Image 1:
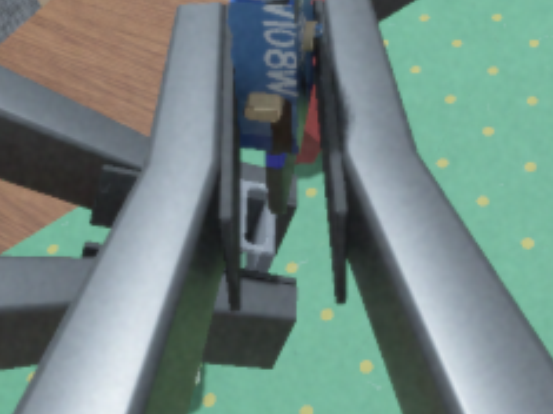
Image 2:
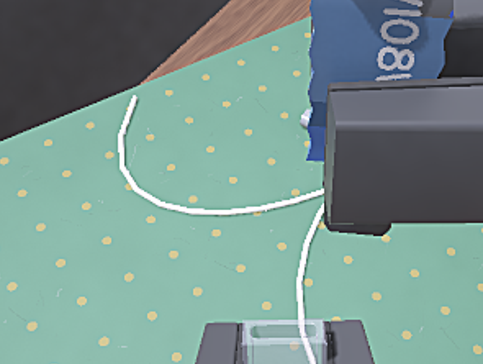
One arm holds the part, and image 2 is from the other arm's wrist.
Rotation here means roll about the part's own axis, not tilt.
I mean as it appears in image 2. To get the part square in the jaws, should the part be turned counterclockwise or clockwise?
Counterclockwise
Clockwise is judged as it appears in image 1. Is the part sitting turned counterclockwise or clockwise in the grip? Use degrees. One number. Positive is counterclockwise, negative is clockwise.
-12
